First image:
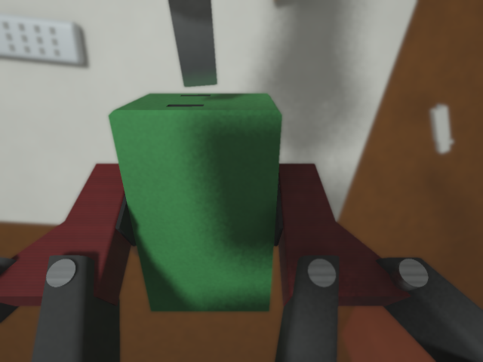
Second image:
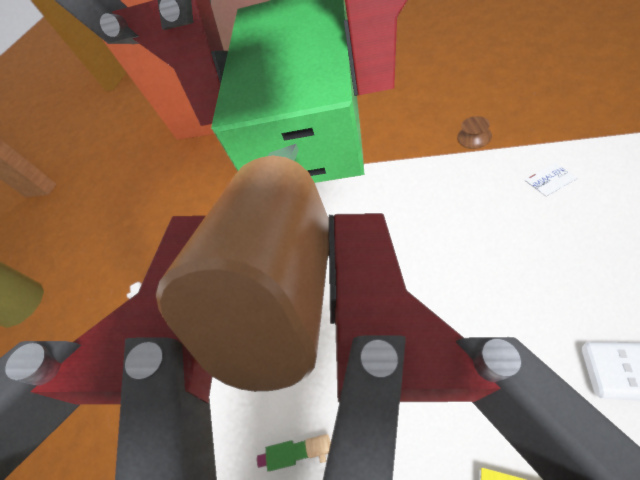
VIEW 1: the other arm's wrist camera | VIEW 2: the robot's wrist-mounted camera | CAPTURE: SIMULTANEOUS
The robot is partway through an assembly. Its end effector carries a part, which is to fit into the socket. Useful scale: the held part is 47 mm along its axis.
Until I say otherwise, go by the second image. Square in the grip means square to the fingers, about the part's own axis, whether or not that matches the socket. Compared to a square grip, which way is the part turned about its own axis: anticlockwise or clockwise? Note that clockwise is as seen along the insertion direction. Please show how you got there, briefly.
Across its tip, its midline runs from (282, 180) to (308, 172)
Square in the fingers, that would run from (281, 176) to (309, 176)
So it's rolled about 19° anticlockwise
So: anticlockwise

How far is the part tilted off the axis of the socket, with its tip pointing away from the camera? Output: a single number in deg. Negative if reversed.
24

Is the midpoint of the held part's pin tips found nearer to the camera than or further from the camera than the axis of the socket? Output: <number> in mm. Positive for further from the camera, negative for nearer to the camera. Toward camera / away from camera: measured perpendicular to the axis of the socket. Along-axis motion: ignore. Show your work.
The second image: tip at (295, 176), socket at (305, 154)
The first image: tip at (199, 68), socket at (191, 100)
Let g be the gap along the axis, d the offset away from the second image's camera, and s the offset to the right in the second image
s ≈ -2.1 mm
In the second image it looks 4.9 mm out along the axis: 0.71 g + 0.71 d + 0.01 s = 4.9
In the first image it looks 6.2 mm out along the axis: 0.99 g + 0.14 d + 0.07 s = 6.2
Solving: g = 6.3 mm, d = 0.6 mm
So: 0.6

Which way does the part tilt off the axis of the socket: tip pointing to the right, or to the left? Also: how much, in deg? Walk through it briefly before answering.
Tip at (295, 176)
30 mm back along its center line: (267, 254)
If it were straight, that would be at (290, 301)
The difference has a component of 21.6 px to the left
At about 5.94 px/mm, that's 21.6 / 5.94 = 3.6 mm
Its rear end leans asin(3.6 / 30) = 7° that way, so its tip points to the right
So: right, 7 degrees

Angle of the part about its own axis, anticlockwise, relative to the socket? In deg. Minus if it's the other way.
8
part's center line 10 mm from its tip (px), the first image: (192, 13)
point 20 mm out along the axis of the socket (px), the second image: (304, 225)
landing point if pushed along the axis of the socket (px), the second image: (296, 156)
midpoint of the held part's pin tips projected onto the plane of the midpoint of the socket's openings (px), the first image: (201, 100)

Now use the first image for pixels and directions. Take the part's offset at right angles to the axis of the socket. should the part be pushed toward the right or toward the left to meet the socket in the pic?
toward the left

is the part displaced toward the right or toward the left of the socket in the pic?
toward the right
